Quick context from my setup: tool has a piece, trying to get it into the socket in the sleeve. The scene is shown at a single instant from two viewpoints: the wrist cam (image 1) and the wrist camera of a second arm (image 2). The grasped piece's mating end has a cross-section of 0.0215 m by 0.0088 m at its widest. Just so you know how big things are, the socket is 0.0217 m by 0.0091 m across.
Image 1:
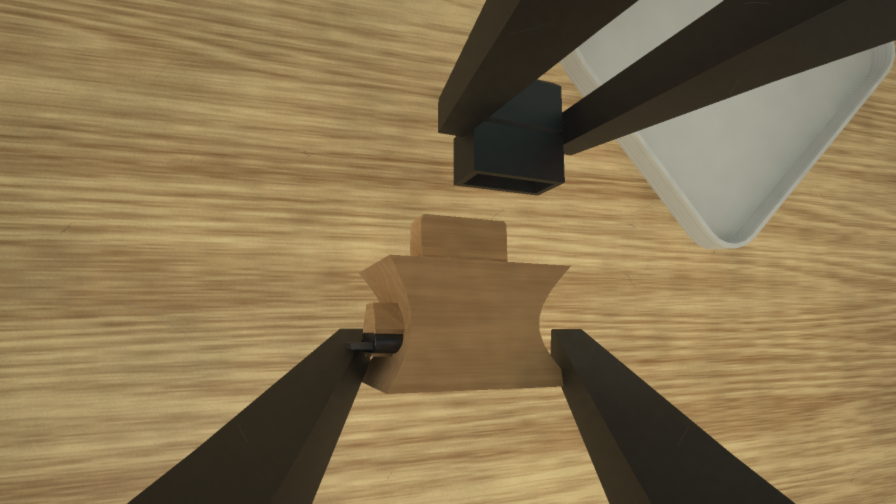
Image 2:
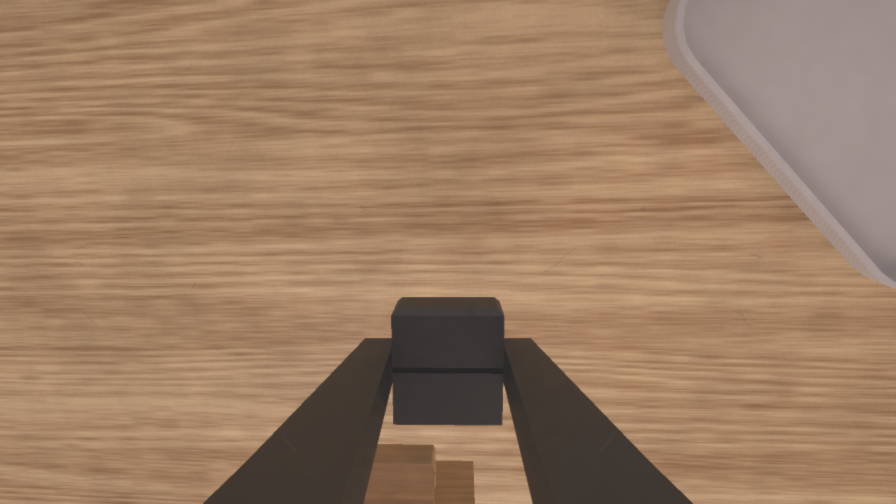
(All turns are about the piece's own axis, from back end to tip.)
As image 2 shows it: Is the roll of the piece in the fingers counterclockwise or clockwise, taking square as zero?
Counterclockwise

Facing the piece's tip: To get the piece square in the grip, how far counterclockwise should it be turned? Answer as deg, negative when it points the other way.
-23

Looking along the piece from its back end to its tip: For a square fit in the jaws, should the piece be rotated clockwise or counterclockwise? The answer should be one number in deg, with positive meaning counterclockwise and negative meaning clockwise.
23

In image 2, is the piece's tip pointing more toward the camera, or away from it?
Toward
